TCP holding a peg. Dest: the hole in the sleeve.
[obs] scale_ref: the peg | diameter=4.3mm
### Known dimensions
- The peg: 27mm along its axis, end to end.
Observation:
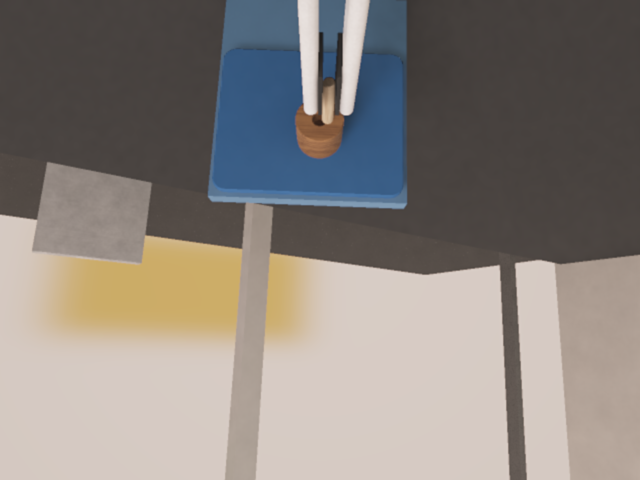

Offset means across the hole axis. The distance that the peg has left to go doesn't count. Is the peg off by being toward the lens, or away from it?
Toward the lens, 2.0 mm.
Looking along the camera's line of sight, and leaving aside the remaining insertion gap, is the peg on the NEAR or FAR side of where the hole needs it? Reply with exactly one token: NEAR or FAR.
NEAR
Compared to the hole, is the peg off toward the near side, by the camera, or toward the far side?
Toward the near side, 2.0 mm.
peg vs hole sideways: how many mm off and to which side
3.1 mm, right
